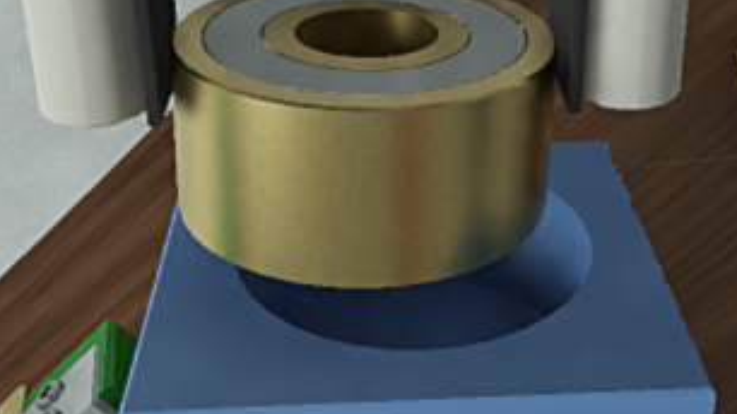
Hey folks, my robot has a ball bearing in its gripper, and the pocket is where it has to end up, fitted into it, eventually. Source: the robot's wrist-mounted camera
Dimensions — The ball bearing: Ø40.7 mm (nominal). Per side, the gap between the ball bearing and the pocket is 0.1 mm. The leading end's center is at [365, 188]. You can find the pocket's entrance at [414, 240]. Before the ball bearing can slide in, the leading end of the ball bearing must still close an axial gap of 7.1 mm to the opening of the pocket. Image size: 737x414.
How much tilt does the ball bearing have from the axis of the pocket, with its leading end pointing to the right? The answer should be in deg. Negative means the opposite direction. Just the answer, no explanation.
-1
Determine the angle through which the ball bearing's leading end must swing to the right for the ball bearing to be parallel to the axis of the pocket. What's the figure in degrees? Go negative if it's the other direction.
1
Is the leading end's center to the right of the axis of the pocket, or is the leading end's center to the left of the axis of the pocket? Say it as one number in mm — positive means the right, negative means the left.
-5.6
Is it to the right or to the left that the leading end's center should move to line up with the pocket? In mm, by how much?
5.6 mm right
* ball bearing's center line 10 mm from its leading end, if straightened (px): [363, 108]
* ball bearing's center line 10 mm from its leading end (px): [365, 107]
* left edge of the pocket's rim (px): [235, 242]
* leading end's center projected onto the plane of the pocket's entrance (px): [365, 242]
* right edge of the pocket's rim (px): [589, 237]
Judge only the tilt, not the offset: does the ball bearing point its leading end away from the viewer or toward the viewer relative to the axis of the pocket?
toward
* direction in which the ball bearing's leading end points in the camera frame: [-0.04, 0.93, 0.36]
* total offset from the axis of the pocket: 5.6 mm
